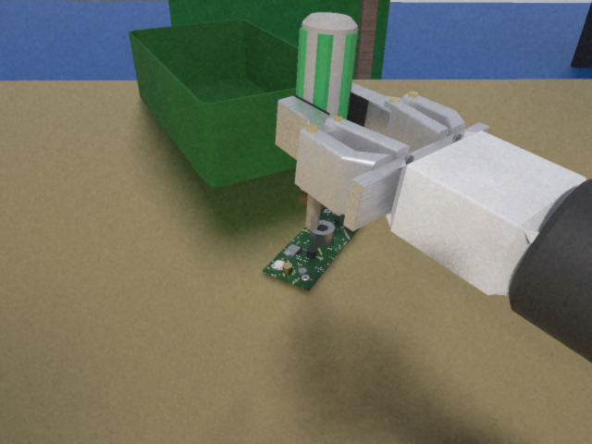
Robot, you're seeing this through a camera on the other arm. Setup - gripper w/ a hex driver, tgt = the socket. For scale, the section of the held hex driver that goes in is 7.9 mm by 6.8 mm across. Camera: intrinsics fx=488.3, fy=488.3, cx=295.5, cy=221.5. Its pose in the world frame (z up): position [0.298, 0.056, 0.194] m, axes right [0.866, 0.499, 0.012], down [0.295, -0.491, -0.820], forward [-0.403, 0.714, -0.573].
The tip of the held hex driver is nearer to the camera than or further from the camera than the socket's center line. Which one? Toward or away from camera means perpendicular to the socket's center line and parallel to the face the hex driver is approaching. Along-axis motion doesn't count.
Nearer
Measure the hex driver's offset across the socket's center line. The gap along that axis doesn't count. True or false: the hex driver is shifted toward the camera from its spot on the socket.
True
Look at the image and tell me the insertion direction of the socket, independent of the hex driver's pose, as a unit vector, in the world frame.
[0.00, 0.00, -1.00]
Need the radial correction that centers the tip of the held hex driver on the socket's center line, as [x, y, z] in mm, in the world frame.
[-1.2, 15.9, 0.0]
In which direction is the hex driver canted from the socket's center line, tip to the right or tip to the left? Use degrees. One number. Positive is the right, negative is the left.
-2
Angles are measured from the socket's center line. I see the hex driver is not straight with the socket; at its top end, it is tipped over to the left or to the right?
It is tipped to the right.
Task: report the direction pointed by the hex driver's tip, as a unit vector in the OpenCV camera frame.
[-0.05, 0.83, 0.55]
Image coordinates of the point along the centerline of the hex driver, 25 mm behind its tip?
(315, 189)
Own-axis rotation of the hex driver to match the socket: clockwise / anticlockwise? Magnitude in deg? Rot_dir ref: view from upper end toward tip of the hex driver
Hard to tell from this view: somewhere between 7° clockwise and 25° anticlockwise. I'd look again from closer, or from another side.
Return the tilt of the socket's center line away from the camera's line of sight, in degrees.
55°
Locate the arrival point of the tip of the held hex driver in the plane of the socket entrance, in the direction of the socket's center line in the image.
(311, 241)
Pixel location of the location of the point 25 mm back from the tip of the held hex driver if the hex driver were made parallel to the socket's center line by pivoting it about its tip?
(313, 189)
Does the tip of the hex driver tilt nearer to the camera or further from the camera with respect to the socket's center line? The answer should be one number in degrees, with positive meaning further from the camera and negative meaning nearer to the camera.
-1
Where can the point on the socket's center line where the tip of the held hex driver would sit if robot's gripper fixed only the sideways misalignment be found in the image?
(322, 213)
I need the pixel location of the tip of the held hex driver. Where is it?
(312, 226)
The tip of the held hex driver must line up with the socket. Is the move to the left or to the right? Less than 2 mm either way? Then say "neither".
Right
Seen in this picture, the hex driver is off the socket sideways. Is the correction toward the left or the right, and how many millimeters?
Toward the right, 6.0 mm
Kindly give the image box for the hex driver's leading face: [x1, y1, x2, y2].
[306, 223, 317, 229]
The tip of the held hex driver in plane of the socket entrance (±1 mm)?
No
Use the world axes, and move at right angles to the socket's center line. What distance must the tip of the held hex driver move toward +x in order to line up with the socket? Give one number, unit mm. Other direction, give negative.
-1.2
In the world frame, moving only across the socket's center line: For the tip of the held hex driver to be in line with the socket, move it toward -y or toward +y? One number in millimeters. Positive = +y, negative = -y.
15.9
